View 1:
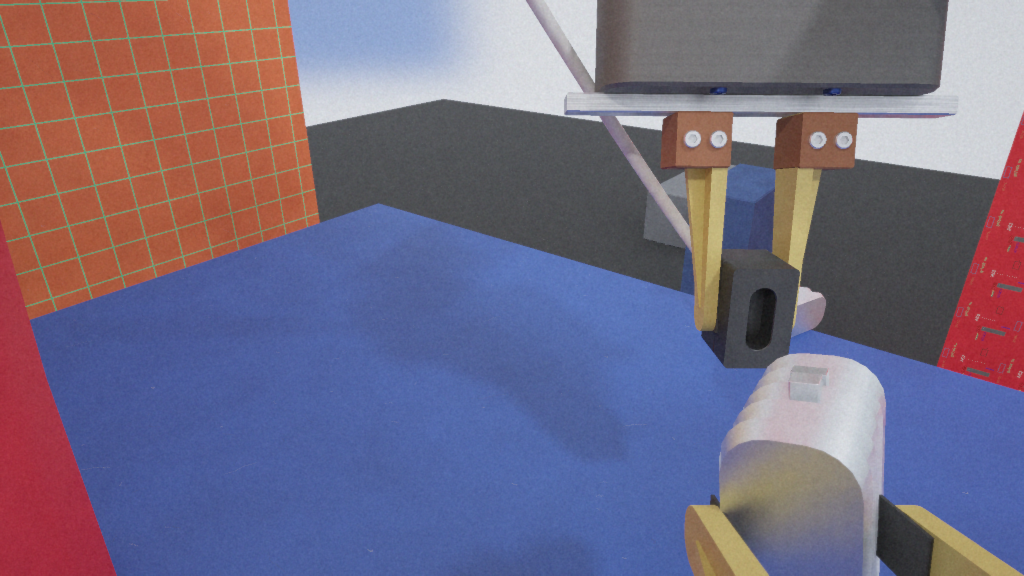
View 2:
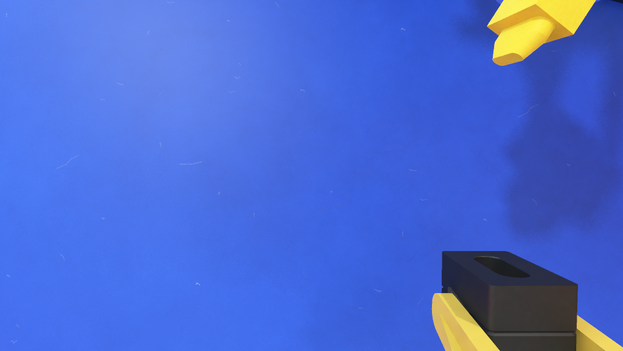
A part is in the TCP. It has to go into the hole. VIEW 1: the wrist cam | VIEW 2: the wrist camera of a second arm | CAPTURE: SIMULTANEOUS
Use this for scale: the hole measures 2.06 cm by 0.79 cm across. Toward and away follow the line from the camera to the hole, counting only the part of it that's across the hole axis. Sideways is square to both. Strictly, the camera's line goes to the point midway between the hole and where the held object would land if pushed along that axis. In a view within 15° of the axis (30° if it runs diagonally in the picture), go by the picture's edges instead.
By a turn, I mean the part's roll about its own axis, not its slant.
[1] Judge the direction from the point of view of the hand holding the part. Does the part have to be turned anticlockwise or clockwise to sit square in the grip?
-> Clockwise

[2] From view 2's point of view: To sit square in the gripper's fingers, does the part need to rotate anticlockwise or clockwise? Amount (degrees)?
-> Anticlockwise, 7°

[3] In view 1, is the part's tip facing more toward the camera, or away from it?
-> Away

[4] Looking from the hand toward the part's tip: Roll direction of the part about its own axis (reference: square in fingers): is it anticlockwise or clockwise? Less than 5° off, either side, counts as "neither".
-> Anticlockwise
